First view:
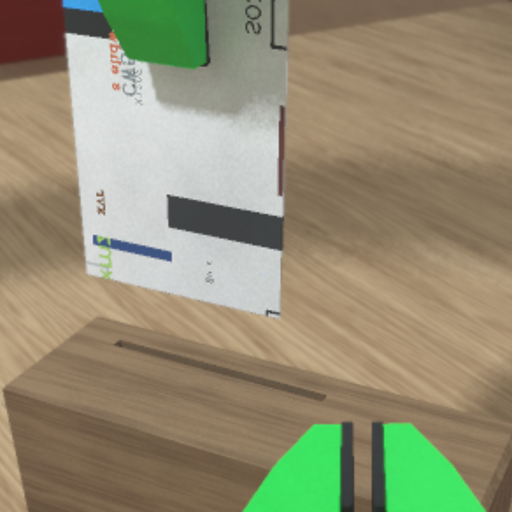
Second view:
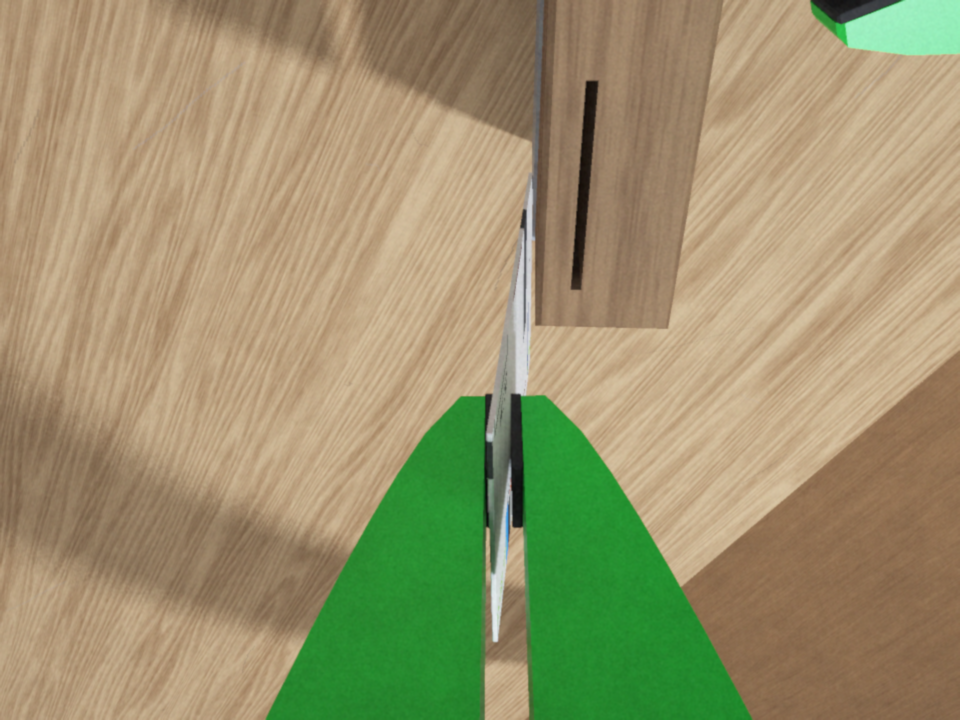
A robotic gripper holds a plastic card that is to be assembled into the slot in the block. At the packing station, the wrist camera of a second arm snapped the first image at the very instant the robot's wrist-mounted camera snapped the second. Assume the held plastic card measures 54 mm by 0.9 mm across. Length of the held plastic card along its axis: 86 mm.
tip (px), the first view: (180, 295)
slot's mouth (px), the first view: (216, 369)
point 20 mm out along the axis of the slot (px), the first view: (212, 294)
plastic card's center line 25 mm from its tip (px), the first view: (177, 197)
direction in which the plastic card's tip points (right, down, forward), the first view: [-0.06, 0.86, 0.50]
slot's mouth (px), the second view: (583, 194)
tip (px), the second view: (529, 272)
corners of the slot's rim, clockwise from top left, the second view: (585, 80), (598, 80), (581, 290), (570, 289)
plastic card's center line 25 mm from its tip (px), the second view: (521, 332)
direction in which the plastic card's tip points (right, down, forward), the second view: [0.12, -0.62, 0.77]
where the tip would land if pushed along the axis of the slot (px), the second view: (529, 252)
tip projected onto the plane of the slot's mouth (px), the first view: (183, 329)

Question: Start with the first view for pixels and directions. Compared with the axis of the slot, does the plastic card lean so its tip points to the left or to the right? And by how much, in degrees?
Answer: 2° left

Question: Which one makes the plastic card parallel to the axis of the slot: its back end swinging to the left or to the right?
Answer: left

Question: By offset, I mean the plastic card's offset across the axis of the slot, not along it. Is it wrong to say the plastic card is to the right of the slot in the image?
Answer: Yes

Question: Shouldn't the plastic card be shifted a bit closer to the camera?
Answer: Yes

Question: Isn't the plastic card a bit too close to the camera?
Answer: No

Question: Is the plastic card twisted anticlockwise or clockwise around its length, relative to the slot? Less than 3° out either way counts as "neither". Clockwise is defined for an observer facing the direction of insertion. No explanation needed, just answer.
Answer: neither

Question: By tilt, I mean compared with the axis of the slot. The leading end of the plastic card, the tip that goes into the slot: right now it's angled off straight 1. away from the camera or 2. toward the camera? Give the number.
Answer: 2

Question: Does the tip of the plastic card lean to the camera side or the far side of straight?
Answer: It leans to the camera side, by 3°.
